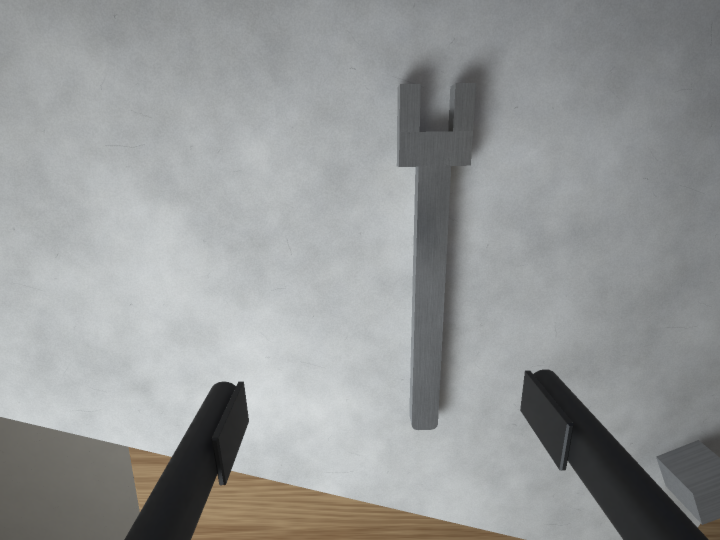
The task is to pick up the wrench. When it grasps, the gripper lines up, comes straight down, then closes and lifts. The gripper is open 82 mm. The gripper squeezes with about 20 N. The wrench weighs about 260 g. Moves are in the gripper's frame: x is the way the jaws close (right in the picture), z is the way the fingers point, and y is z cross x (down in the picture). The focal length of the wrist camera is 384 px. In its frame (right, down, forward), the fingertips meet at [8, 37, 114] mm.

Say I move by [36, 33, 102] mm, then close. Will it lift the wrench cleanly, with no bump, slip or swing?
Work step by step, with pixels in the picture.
Open fingertips: [361, 336] and [502, 331]
Their height above the table: 4 mm
Way in: clear.
The fingers overlap it by 5 mm from their tips.
Width at the pads: 15 mm
Once gripped, the pads press on it head-on.
Weight: about 260 g
Center of mass: [429, 262], 43 mm horizontally from the middle of where it's gripped
The pads can hold that.
Answer: Yes

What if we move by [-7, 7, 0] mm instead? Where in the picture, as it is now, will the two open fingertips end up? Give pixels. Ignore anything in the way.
[227, 422] and [497, 412]

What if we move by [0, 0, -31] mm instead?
[211, 489] and [581, 473]

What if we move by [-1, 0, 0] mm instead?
[243, 401] and [519, 390]

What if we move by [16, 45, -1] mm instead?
[311, 515] and [557, 504]

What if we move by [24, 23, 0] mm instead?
[333, 461] and [590, 450]

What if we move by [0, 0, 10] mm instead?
[254, 381] and [508, 371]

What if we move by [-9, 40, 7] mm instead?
[237, 488] and [474, 478]
